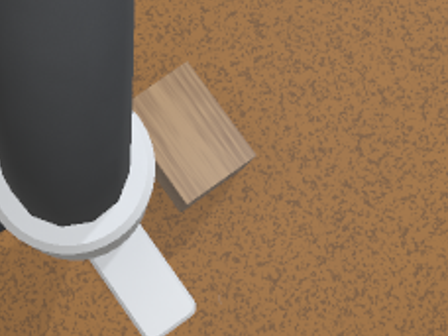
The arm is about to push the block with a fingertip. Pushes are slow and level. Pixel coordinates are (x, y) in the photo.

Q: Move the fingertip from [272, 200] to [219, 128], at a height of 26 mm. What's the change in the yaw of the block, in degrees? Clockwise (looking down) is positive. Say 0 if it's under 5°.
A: -39
